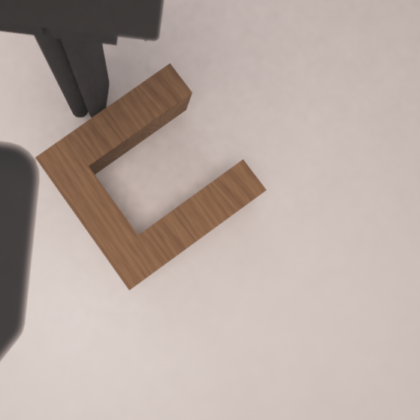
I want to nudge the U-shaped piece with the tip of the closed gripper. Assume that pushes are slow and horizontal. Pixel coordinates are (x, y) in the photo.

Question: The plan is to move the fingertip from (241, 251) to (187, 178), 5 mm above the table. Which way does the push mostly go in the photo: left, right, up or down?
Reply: up

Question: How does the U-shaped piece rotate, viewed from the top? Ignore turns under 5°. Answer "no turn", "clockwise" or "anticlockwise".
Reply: anticlockwise
